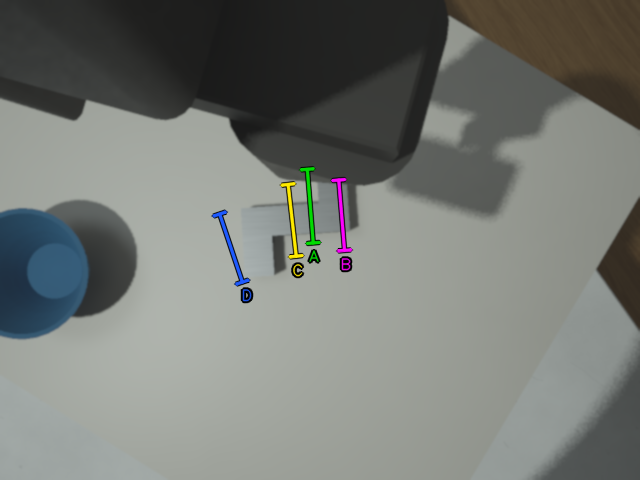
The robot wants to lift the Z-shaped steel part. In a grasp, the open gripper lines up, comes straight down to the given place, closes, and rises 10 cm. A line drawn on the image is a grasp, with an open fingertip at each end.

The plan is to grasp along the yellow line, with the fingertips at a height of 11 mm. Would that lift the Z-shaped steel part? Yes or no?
Yes
